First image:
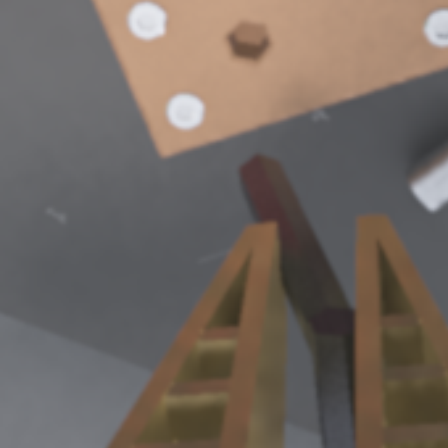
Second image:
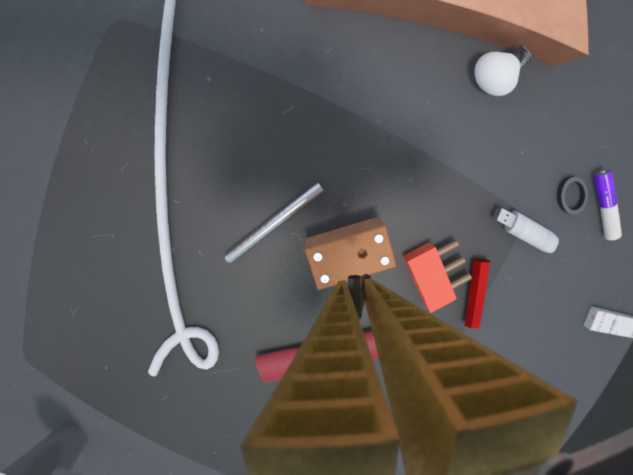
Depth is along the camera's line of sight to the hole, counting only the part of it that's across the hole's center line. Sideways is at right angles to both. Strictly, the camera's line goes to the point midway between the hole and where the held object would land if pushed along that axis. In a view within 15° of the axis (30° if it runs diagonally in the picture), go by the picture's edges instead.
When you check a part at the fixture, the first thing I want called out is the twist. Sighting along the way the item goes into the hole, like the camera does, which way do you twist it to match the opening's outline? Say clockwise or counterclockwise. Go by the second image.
counterclockwise
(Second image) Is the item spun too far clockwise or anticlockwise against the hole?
clockwise
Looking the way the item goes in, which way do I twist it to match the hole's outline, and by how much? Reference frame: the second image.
Counterclockwise, 14°
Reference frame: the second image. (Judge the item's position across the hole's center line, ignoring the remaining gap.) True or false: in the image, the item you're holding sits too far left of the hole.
True
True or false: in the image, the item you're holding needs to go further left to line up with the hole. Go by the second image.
False
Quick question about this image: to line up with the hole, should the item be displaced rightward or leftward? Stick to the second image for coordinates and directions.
It should be displaced rightward.
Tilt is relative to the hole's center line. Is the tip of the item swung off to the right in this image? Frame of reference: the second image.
Yes.
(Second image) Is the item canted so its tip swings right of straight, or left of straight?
Right
